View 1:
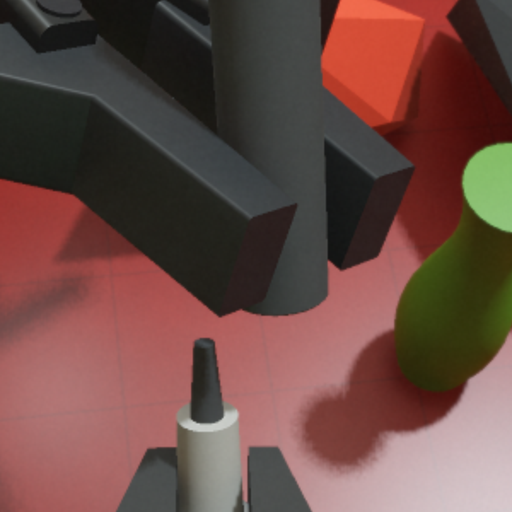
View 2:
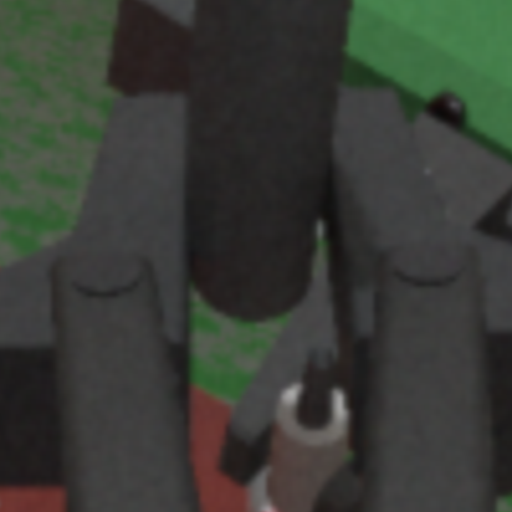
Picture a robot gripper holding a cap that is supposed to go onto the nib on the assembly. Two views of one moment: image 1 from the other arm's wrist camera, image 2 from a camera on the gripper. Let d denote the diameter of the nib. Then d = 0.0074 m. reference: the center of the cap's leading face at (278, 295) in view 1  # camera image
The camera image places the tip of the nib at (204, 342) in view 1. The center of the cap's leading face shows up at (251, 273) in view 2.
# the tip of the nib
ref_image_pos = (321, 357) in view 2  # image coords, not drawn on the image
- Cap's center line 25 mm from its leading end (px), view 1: (266, 55)
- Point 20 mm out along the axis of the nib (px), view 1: (196, 161)
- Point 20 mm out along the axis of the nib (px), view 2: (340, 209)
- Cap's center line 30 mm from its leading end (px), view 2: (275, 28)
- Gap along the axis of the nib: 5 mm
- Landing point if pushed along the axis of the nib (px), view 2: (248, 309)
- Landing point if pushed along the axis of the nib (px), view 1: (279, 339)
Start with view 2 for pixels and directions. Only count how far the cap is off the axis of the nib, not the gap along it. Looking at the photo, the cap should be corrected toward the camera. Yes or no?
Yes
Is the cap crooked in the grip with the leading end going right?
No
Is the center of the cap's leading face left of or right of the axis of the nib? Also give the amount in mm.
Left, 7 mm
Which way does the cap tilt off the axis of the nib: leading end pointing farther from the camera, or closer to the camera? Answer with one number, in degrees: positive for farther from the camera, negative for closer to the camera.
2
